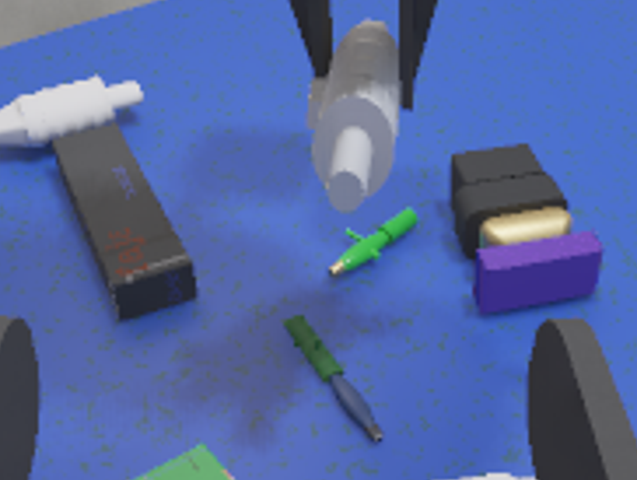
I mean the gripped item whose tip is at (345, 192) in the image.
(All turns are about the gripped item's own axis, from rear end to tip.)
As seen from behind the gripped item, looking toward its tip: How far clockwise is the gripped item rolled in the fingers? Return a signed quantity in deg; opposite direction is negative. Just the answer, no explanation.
-6
